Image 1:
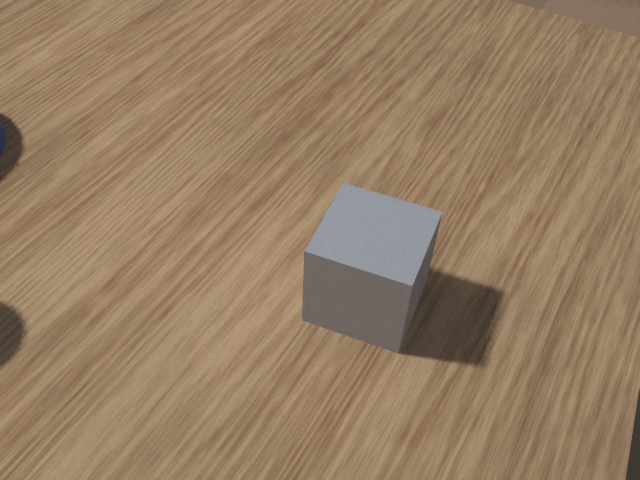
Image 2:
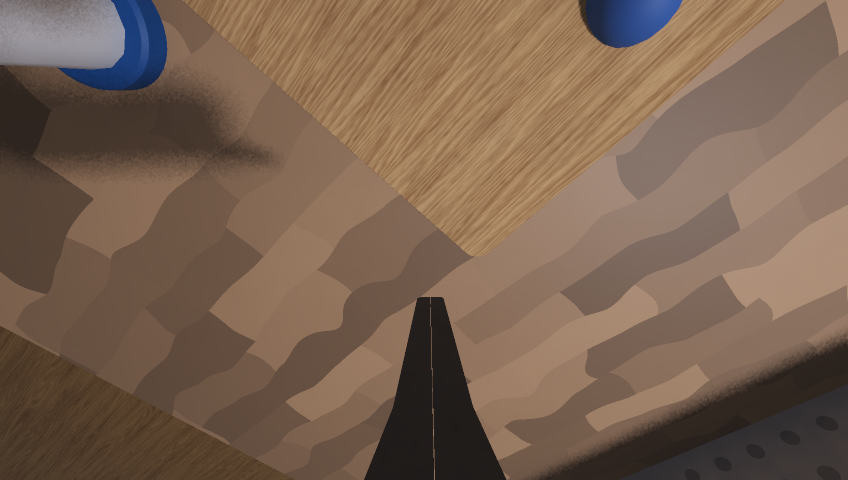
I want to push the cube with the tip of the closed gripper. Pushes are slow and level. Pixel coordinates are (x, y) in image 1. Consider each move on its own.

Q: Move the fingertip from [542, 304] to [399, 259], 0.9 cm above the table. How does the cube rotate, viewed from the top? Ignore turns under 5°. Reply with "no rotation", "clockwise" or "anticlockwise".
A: anticlockwise

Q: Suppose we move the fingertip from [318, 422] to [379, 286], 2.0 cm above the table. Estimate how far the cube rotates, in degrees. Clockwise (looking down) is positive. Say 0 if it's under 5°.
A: -19

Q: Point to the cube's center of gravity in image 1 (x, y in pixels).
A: [370, 267]

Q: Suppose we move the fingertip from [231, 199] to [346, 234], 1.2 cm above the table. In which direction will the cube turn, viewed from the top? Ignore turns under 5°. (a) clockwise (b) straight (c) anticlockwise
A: a

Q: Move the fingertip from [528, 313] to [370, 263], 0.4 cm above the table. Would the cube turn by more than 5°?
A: Yes.

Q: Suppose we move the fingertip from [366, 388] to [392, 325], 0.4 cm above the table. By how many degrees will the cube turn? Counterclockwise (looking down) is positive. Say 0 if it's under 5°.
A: 27

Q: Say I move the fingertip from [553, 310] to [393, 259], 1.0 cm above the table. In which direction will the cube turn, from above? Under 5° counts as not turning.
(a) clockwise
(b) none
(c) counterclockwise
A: c

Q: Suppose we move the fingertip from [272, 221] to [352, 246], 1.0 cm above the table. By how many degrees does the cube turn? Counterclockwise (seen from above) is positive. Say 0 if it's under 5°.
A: -27

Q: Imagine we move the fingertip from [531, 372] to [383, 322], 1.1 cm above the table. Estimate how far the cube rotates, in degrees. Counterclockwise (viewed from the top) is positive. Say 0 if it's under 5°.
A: -25

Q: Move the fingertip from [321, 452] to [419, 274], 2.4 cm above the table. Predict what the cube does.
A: It slides, and turns counterclockwise by about 30° (seen from above).
